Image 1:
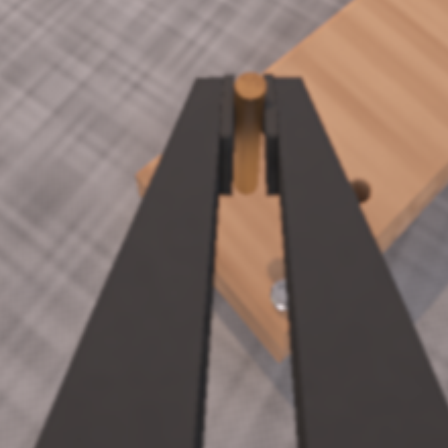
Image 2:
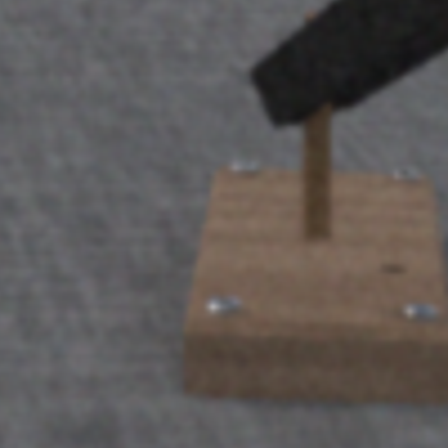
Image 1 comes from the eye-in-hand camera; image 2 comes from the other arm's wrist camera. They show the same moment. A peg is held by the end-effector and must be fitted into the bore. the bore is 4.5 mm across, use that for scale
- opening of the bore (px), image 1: [359, 190]
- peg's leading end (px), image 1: [246, 183]
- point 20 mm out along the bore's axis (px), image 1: [378, 141]
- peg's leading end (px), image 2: [316, 236]
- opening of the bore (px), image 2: [392, 268]
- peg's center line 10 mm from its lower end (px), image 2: [317, 168]
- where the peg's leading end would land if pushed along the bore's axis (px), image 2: [314, 303]
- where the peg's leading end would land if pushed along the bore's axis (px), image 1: [244, 206]
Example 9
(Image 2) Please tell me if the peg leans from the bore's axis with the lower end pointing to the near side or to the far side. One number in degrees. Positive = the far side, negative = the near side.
0
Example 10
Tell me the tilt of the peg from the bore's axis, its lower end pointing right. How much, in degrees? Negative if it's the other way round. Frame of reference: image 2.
1
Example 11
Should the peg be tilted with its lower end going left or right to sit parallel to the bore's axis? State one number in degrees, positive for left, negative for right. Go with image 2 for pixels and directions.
1
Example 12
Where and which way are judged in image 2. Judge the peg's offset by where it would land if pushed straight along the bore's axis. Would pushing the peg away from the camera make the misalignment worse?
No
